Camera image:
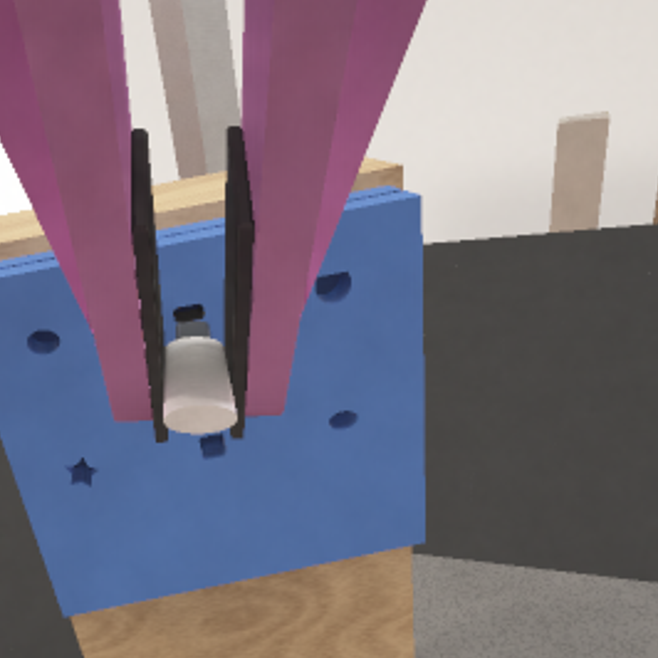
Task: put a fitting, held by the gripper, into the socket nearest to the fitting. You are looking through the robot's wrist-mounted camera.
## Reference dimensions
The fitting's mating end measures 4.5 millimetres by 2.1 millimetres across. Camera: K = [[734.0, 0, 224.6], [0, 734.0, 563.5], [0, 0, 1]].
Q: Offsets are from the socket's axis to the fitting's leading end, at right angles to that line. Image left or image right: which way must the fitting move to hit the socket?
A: Image right
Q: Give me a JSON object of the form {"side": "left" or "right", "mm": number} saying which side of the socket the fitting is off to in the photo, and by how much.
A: {"side": "left", "mm": 1}
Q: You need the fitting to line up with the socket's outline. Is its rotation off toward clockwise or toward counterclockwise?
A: It's off toward clockwise.
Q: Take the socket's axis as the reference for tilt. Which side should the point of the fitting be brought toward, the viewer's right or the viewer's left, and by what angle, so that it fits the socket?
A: The viewer's left, 4°
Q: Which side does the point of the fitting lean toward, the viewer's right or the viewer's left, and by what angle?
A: The viewer's right, 4°
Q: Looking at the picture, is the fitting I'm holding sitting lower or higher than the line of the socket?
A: higher
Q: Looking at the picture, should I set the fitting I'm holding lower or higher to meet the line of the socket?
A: lower
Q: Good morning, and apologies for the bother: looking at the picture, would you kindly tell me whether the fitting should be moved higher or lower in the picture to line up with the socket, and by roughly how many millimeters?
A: Lower, by 3 mm
